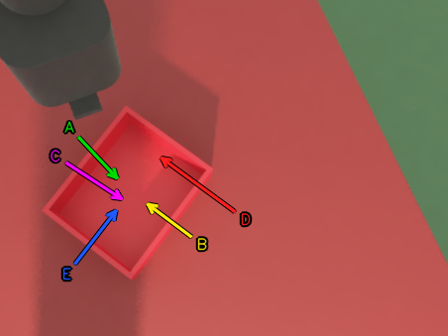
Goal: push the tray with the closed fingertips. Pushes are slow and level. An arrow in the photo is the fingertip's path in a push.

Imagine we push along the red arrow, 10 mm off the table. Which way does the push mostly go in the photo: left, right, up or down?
left

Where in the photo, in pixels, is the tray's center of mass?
(131, 193)

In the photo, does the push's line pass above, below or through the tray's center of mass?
Above it

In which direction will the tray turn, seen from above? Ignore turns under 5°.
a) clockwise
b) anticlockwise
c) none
b
